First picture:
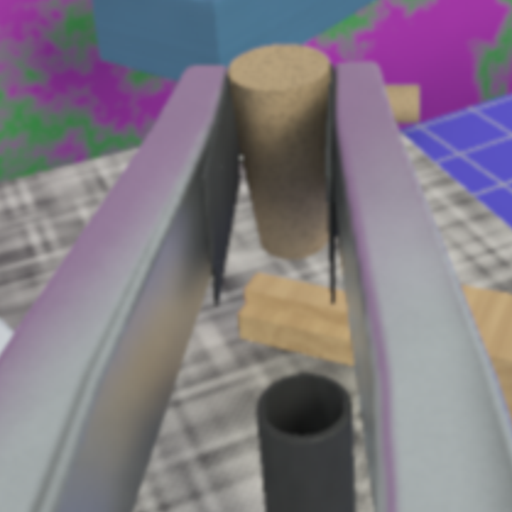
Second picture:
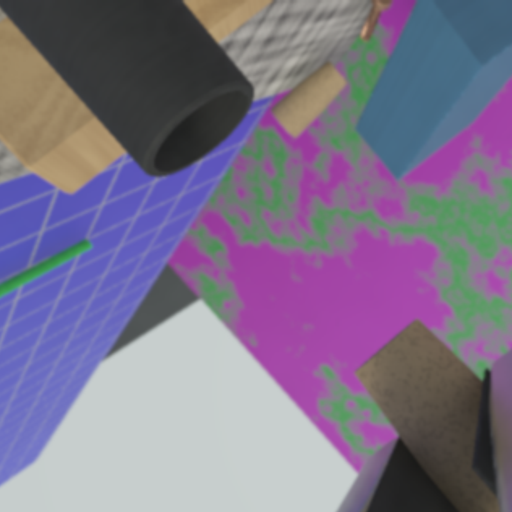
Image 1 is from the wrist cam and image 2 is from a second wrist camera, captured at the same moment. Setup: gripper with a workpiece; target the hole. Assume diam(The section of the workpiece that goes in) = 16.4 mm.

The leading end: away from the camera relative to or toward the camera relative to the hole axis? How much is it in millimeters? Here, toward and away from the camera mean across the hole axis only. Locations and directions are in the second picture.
away, 1 mm
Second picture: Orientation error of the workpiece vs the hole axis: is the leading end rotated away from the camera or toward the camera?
away
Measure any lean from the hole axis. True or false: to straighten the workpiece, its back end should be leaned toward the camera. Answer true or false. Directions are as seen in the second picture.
false
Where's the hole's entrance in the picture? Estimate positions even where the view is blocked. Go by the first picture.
(303, 405)
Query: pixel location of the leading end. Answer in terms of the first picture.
(294, 238)
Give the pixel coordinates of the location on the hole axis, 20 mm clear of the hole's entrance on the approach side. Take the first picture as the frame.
(298, 326)
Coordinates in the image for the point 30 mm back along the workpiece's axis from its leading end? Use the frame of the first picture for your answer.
(281, 99)
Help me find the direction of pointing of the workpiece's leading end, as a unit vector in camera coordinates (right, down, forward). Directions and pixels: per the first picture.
[0.06, 0.89, 0.44]
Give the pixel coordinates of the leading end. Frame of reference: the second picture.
(385, 345)
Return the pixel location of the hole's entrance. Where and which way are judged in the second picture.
(202, 132)
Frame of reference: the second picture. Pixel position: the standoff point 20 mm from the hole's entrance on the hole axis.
(296, 243)
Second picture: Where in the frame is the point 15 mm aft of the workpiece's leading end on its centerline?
(449, 418)
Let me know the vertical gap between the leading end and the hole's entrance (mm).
40 mm
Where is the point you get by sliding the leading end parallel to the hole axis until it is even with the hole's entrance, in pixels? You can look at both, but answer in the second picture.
(205, 133)
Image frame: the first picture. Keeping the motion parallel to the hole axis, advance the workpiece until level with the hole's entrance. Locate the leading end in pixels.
(304, 401)
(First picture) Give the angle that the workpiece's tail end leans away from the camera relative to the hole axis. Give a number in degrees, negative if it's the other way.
-1.8
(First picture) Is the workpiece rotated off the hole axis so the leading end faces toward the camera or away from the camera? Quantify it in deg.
away, 1.8°
